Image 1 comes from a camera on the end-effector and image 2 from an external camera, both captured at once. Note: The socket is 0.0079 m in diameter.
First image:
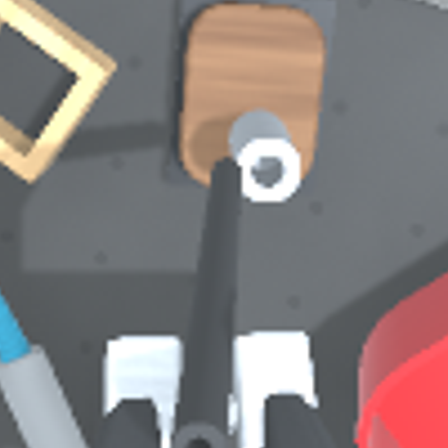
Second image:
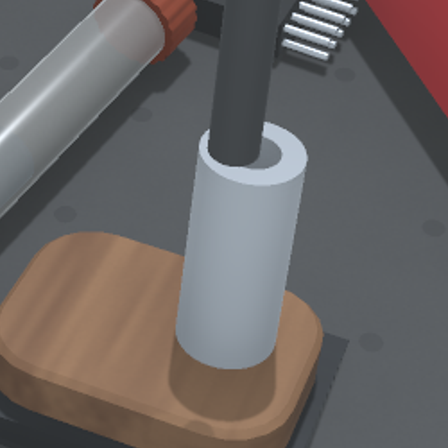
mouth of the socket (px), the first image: (268, 170)
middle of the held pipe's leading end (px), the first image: (227, 172)
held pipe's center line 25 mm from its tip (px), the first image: (224, 202)
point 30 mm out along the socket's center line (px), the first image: (279, 205)
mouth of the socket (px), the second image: (253, 151)
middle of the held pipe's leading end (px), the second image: (233, 149)
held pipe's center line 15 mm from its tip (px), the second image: (245, 57)
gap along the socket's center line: 6.7 mm
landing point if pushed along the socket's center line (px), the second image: (227, 190)
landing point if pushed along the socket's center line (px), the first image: (225, 165)

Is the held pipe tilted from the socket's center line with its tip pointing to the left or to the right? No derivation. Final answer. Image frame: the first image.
right

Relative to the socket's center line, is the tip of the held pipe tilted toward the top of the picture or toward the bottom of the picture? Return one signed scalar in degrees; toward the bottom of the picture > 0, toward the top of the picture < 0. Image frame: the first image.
0

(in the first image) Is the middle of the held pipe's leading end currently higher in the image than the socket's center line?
yes

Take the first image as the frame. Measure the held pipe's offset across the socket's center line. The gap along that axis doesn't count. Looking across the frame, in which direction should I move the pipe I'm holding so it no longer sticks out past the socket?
To the right.

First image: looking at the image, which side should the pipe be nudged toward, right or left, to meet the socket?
right
